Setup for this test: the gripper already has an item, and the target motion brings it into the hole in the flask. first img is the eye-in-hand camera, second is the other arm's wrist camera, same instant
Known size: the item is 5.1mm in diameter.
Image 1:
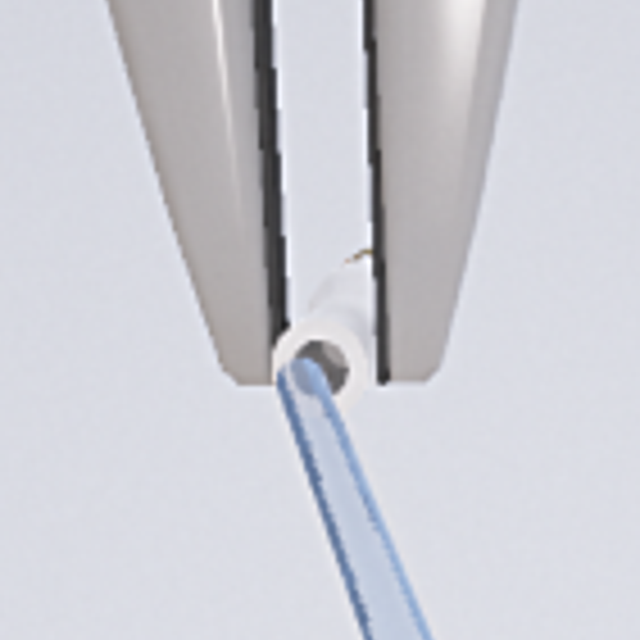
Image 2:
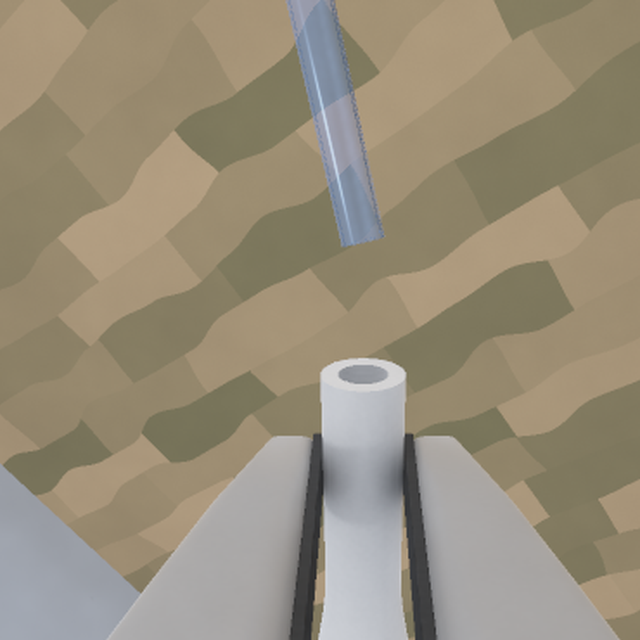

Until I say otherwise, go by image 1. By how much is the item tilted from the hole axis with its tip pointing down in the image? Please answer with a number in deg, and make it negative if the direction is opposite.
-9
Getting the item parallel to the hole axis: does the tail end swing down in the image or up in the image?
up
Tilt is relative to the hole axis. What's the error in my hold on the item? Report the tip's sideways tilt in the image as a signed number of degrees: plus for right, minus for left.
-13°
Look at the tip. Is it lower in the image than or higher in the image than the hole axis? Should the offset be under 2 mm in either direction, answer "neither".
neither
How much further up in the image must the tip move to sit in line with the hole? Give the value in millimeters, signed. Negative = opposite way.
-1
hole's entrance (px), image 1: (319,369)
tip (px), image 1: (300,382)
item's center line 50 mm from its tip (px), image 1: (365,553)
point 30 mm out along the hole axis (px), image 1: (284,405)
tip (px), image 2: (363,241)
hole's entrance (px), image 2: (363,374)
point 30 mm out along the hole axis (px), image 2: (363,122)
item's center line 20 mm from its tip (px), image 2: (323,59)
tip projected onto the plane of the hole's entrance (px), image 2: (363,376)
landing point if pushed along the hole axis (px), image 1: (319,363)
